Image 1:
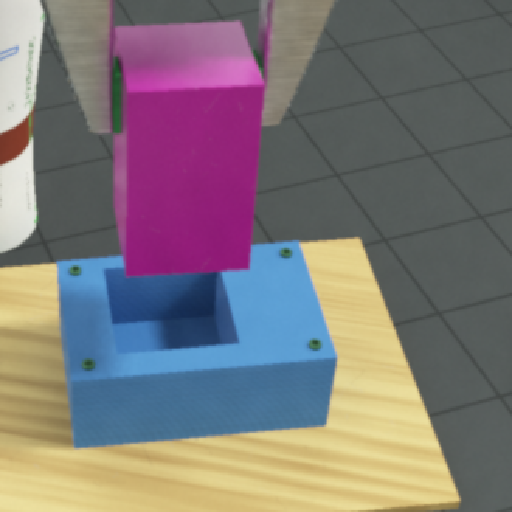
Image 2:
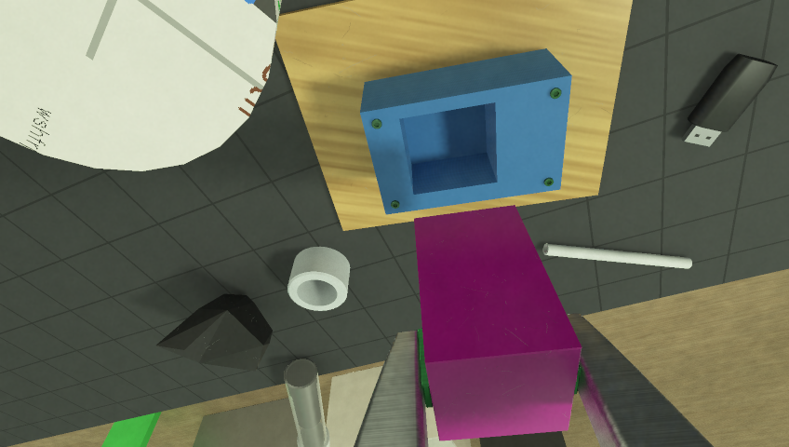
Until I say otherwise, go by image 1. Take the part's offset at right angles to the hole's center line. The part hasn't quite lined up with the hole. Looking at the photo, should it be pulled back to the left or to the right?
It should be pulled back to the left.
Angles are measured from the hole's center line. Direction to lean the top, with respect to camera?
Toward the camera.
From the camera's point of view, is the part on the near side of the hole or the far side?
The near side.
